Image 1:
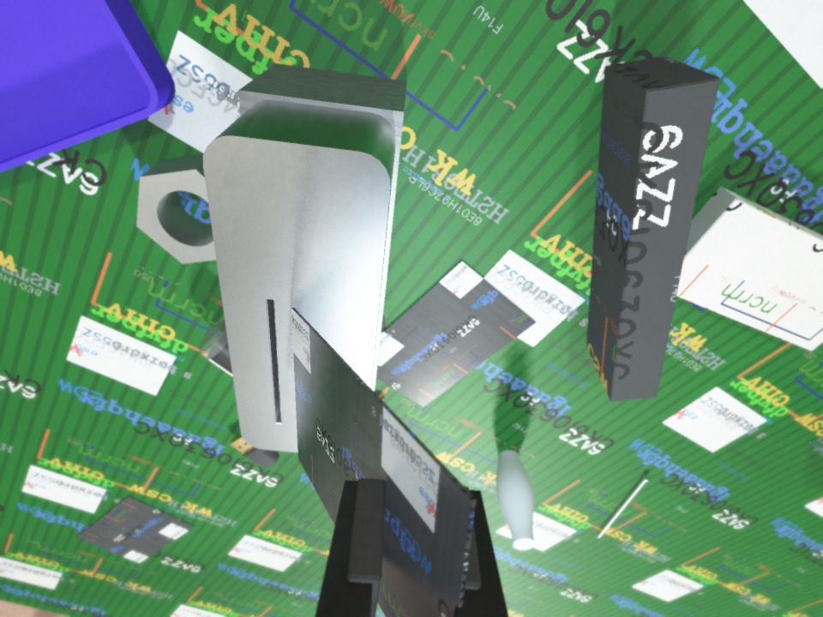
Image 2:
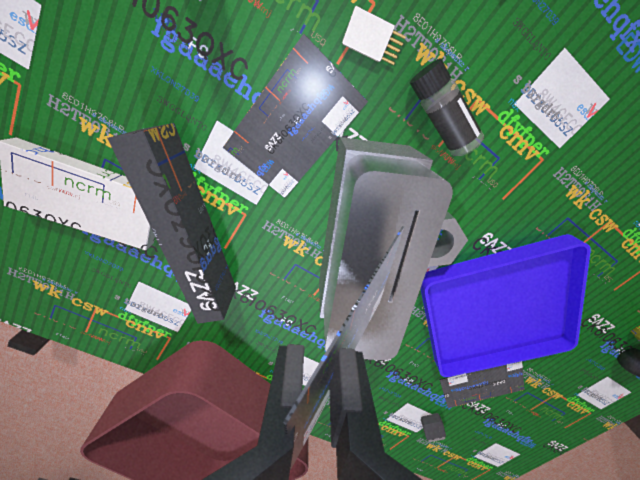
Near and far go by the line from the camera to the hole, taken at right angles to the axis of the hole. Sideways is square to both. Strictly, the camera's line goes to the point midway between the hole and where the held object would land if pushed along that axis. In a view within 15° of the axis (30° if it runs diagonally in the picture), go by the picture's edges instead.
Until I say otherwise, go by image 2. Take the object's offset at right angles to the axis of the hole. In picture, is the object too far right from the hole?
No

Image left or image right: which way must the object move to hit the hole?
Image right

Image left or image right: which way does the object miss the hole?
Image left

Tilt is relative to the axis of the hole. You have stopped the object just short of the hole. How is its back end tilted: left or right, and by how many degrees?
Left, 34°

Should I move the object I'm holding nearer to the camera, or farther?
I should move it farther.
